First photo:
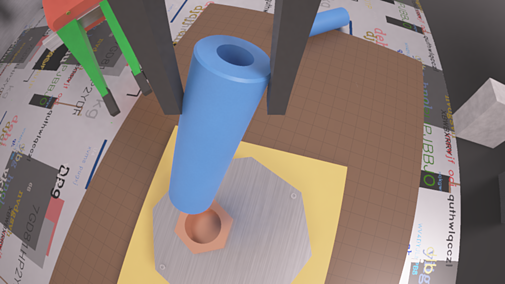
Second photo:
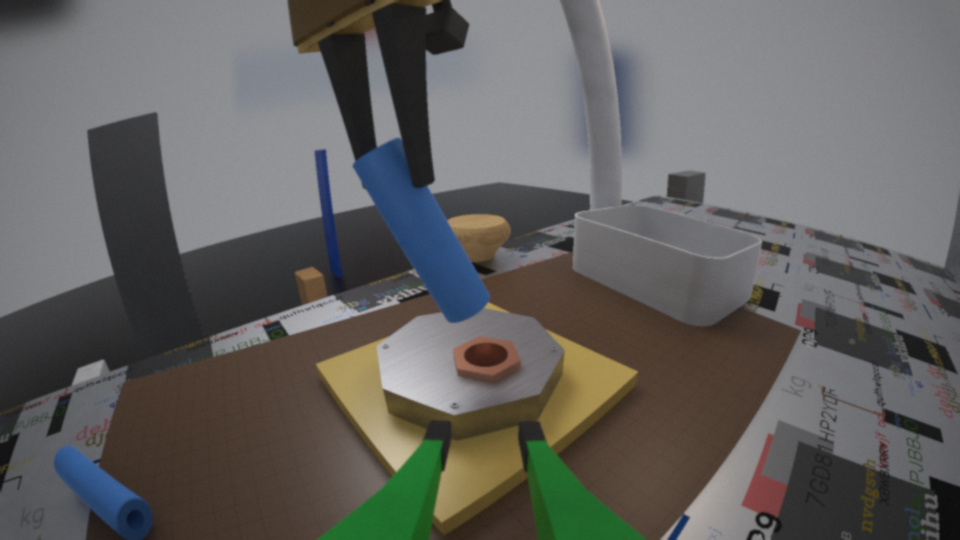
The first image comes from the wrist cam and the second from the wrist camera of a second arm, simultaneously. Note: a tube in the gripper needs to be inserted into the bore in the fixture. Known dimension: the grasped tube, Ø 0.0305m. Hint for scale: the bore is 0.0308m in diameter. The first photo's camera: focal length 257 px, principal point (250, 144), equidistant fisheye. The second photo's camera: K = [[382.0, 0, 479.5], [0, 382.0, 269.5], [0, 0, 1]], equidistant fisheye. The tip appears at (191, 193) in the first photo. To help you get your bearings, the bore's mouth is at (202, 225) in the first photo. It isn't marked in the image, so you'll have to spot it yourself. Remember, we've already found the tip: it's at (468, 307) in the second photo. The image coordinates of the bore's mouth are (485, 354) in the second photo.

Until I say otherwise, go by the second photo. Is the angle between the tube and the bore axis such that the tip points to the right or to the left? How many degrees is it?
Right, 26°
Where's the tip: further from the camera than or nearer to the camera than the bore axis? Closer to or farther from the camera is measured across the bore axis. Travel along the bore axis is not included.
Nearer
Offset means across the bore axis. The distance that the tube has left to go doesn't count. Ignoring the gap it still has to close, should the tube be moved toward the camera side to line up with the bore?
No
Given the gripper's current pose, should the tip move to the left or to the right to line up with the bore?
Right
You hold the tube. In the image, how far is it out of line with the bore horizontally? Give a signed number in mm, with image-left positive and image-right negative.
+10.2 mm
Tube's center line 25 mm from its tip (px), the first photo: (196, 174)
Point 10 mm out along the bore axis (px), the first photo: (199, 223)
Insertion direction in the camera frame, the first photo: [0.04, 0.41, 0.91]
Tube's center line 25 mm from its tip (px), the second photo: (447, 273)
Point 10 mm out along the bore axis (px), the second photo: (485, 342)
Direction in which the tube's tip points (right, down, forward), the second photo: [0.47, 0.82, 0.33]
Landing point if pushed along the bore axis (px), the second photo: (471, 365)
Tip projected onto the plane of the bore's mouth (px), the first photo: (204, 205)
